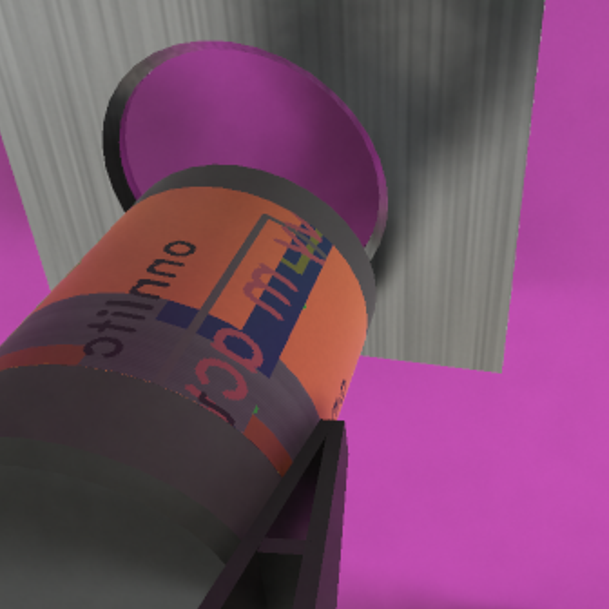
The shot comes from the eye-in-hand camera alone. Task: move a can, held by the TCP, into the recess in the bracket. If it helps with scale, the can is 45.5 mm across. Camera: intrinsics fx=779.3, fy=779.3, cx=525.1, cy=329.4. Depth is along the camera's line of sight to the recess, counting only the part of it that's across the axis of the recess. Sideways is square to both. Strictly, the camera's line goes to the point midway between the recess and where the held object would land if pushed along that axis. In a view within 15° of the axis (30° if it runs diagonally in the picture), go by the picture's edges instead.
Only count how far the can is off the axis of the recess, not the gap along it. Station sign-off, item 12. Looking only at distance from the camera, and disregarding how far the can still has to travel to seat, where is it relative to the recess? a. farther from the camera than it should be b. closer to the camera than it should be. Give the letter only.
a
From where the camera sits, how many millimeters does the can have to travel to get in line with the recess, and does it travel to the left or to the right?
10.0 mm, to the left
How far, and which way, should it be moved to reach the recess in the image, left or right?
10.0 mm left
